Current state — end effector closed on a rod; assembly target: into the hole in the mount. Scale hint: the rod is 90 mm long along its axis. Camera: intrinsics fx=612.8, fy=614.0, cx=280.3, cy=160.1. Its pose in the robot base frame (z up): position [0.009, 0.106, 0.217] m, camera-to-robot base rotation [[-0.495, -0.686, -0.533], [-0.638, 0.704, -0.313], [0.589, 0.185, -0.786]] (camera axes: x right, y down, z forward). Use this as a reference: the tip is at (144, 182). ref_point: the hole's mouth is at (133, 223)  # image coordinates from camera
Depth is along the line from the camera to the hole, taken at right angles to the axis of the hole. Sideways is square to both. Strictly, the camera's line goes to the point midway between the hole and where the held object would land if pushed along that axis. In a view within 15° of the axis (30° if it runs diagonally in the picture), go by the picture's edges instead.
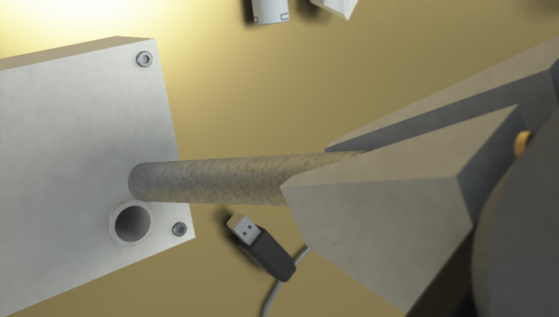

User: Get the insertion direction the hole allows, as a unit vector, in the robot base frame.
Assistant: [0.00, 0.00, -1.00]
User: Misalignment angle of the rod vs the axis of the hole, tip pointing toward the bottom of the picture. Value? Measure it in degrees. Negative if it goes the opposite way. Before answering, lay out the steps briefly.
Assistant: Tip at (144, 182)
50 mm back along its center line: (247, 180)
If it were straight, that would be at (228, 225)
The difference has a component of 48.2 px toward the top of the picture
At about 4.07 px/mm, that's 48.2 / 4.07 = 11.8 mm
Its tail end leans asin(11.8 / 50) = 14° that way, so its tip points toward the bottom of the picture
Final answer: 14
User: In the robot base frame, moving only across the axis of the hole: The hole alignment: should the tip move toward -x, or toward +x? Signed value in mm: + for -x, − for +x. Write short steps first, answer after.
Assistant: Move toward the bottom of the picture ≈ 13.0 mm, along [-0.24, 0.97, 0.00]
Move away from the viewer ≈ 9.3 mm, along [-0.97, -0.24, 0.00]
x: 13.0 × -0.24 + 9.3 × -0.97 = -12.1 mm
Final answer: 12.1
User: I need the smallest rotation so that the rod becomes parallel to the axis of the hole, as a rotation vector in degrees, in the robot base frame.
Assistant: [-13, -4, 0]
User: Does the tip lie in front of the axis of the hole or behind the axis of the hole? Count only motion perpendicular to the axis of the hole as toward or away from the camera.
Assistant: in front
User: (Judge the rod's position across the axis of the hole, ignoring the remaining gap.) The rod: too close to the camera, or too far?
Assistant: Too close
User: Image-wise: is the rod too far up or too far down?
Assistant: Too far up
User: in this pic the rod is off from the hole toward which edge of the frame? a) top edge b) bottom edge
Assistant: a
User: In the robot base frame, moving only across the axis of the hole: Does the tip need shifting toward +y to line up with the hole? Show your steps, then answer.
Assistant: Move toward the bottom of the picture ≈ 13.0 mm, along [-0.24, 0.97, 0.00]
Move away from the viewer ≈ 9.3 mm, along [-0.97, -0.24, 0.00]
y: 13.0 × 0.97 + 9.3 × -0.24 = 10.4 mm
Final answer: yes
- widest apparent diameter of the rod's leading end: 34 px
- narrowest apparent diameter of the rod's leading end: 29 px
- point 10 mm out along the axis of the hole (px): (145, 232)
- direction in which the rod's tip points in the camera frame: [-0.68, 0.03, 0.73]
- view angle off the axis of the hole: 28 degrees
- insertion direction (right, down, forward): [-0.59, -0.19, 0.79]
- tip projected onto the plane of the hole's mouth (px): (132, 176)
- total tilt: 14 degrees
